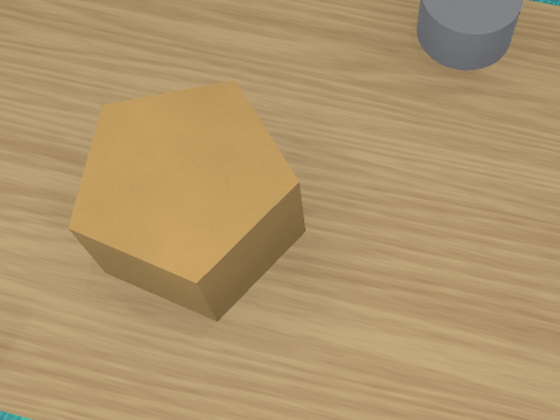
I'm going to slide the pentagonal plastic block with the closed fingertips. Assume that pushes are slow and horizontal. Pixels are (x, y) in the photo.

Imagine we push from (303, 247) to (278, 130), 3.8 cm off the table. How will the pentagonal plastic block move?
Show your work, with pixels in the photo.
In the photo, it goes mostly up.
The center of mass is at (192, 198). Projected to the push's height, it's at (183, 178).
The push's line passes right of the center of mass.
Pushing up, right of the center of mass, turns it counterclockwise.
Answer: It slides, and turns counterclockwise by about 35° (seen from above).
